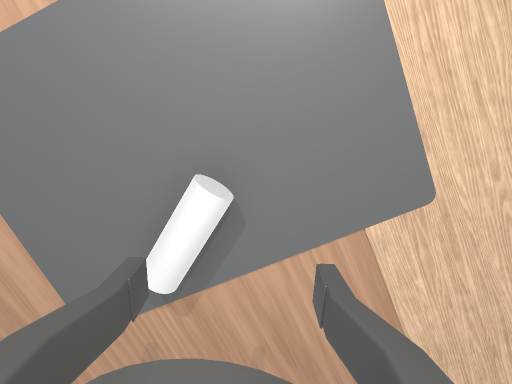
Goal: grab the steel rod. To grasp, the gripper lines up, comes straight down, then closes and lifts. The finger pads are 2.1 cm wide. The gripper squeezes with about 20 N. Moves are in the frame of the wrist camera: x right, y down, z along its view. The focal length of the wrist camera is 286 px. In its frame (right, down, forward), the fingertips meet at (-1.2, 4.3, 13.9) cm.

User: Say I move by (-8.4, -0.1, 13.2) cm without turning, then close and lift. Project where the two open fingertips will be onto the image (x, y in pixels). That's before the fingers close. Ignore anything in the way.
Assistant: (111, 234) and (197, 237)

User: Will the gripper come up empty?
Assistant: Yes.

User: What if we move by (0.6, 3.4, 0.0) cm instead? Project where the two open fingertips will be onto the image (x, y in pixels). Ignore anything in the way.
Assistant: (159, 346) and (326, 352)

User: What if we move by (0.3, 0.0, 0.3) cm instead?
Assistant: (155, 275) and (319, 281)
